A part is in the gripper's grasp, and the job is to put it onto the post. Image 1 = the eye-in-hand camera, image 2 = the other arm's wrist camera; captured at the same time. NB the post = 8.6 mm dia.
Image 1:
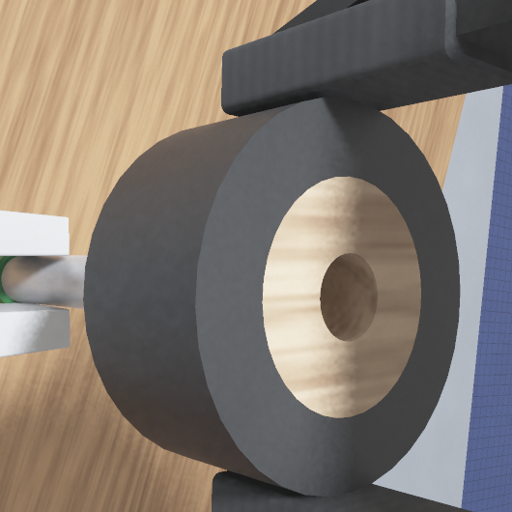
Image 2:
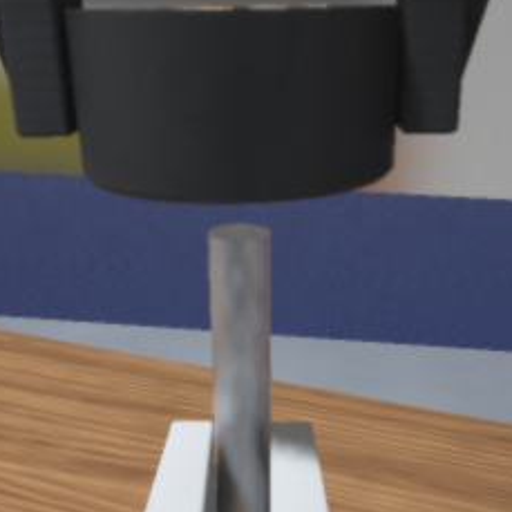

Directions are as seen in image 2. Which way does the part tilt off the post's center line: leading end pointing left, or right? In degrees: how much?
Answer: Right, 1°

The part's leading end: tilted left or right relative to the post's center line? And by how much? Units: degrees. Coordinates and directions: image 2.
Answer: Right, 1°

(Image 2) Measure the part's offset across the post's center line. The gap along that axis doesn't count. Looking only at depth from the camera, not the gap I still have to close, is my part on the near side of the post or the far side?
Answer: It's on the near side.

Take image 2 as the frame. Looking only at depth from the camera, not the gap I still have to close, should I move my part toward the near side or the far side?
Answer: Toward the far side.
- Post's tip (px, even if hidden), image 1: [190, 288]
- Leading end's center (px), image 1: [224, 292]
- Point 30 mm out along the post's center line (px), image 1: [374, 298]
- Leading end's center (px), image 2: [239, 169]
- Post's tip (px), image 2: [239, 232]
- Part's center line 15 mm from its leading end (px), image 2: [235, 46]
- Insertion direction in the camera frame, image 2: [0.00, 0.92, 0.40]
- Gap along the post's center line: 8.9 mm
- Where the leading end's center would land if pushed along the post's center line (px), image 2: [240, 235]
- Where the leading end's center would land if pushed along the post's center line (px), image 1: [179, 290]

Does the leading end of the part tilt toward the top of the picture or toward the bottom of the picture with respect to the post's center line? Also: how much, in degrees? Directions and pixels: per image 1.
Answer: Down, 1°

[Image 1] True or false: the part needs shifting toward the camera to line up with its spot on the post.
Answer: False

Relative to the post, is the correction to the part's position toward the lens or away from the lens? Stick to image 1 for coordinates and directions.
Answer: Away from the lens
